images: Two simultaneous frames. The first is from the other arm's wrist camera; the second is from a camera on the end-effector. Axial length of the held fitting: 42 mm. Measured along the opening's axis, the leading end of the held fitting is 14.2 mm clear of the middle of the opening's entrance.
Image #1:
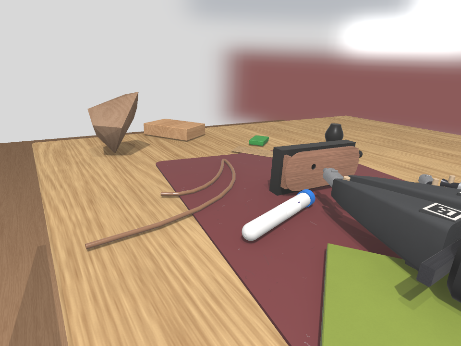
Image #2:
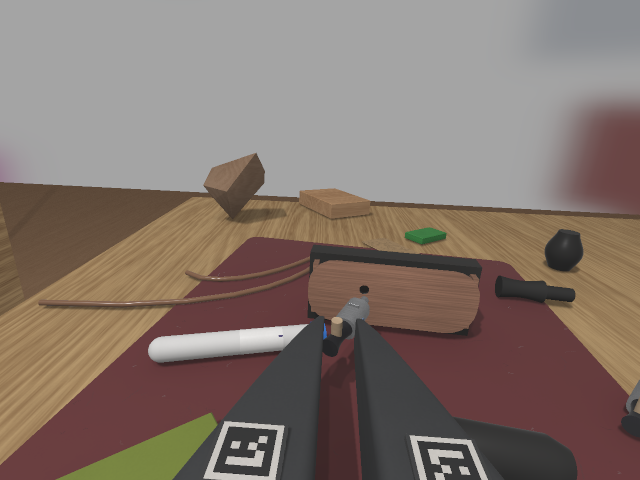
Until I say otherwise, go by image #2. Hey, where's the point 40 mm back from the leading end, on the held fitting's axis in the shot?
(331, 344)
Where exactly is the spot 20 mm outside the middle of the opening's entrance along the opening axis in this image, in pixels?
(363, 307)
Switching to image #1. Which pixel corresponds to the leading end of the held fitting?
(325, 170)
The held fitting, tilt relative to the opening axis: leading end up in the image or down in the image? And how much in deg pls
up, 12°
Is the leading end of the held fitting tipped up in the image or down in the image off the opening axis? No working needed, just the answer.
up
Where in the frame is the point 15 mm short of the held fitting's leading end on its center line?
(332, 177)
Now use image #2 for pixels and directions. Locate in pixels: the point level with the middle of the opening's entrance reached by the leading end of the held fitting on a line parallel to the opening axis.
(365, 287)
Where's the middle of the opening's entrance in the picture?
(364, 289)
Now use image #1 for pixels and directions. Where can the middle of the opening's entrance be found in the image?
(313, 166)
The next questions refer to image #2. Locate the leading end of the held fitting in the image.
(364, 299)
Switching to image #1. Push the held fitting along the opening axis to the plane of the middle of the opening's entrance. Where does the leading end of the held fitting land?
(314, 165)
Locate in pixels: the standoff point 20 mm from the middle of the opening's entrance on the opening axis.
(329, 173)
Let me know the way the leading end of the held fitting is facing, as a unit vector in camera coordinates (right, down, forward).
[-0.13, -0.42, 0.90]
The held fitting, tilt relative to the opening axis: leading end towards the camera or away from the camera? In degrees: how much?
away, 17°
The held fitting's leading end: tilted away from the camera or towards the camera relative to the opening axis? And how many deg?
away, 17°
